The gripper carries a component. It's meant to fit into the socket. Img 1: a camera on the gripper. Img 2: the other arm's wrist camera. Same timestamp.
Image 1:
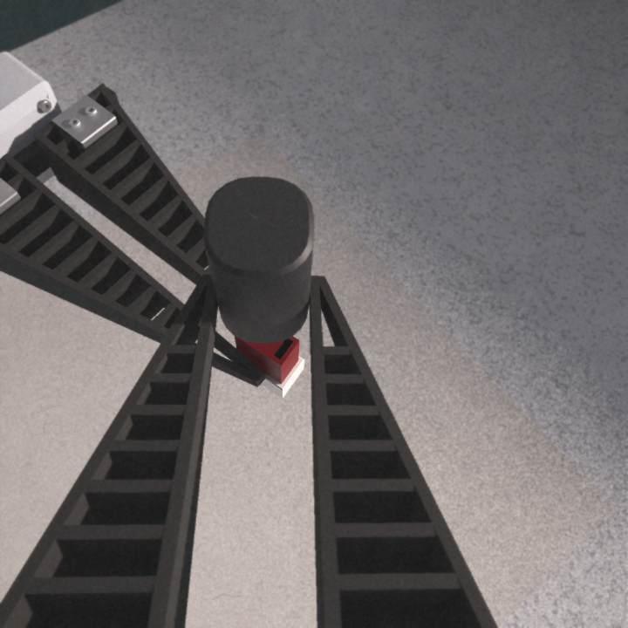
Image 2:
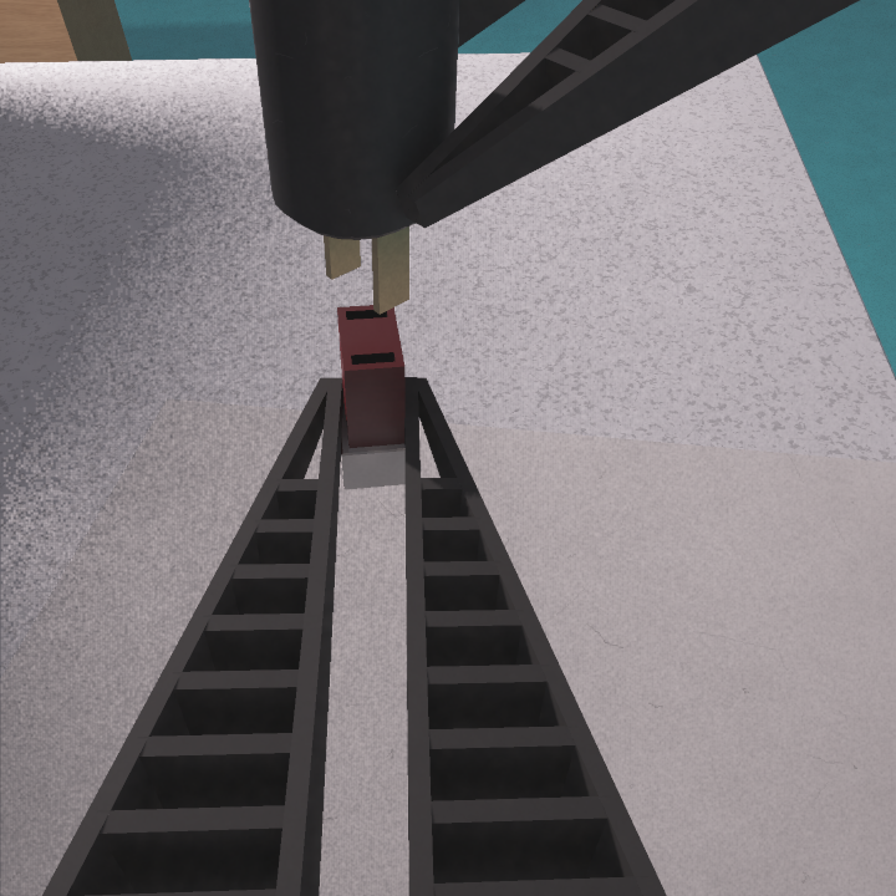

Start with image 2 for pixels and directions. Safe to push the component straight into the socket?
Not yet. Roll the component 34 deg clockwise, as seen from its back end. Then push it straight in.
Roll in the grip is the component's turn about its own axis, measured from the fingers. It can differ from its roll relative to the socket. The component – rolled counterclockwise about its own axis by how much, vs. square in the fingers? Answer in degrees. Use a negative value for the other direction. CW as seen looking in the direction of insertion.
0
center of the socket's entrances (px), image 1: (266, 337)
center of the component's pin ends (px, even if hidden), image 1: (266, 325)
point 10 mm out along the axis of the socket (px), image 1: (266, 325)
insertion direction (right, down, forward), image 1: [-0.05, 0.42, 0.90]
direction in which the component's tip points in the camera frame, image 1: [-0.04, 0.43, 0.90]
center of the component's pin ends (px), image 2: (367, 289)
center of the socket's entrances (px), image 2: (369, 335)
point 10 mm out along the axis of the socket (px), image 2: (367, 288)
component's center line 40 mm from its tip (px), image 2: (357, 44)
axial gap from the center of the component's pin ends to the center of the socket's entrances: 9.7 mm
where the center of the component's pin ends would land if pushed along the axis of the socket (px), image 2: (369, 335)
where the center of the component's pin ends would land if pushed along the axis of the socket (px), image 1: (267, 337)
